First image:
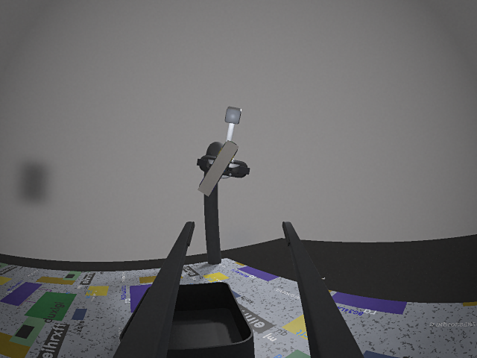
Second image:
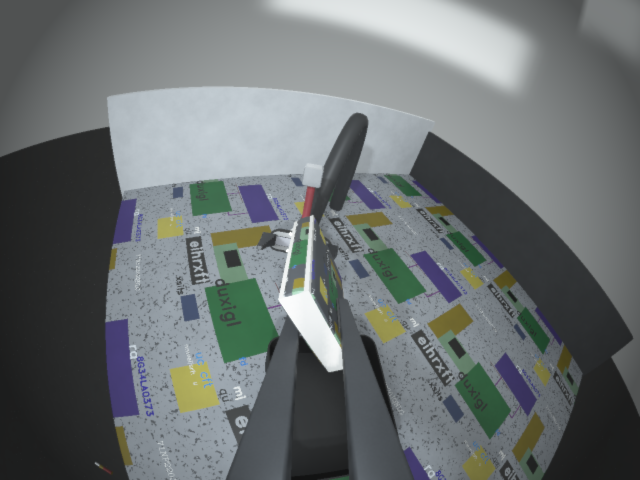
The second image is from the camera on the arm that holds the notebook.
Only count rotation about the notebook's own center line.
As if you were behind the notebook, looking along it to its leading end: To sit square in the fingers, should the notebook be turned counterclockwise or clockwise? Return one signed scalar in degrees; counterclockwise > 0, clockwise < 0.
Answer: -21
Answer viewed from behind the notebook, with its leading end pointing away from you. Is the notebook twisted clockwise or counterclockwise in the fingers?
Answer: Counterclockwise
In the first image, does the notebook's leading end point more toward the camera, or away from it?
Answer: Toward
